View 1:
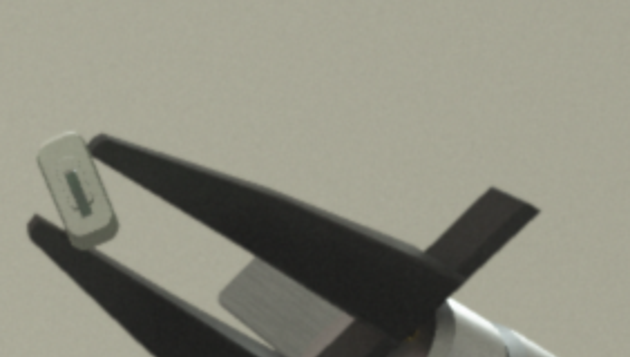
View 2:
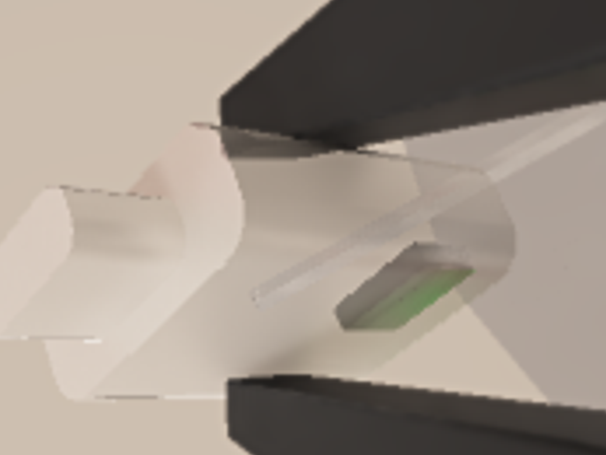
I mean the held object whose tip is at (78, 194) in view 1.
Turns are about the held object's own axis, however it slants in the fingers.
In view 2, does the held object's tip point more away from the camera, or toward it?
away
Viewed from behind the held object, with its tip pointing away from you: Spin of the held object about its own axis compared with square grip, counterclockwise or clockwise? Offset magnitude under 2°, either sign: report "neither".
counterclockwise
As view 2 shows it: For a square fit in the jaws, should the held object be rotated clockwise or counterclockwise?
clockwise
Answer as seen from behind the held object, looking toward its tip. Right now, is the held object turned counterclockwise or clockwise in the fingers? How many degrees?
counterclockwise, 31.6°
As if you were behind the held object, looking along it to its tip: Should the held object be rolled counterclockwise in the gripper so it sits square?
no
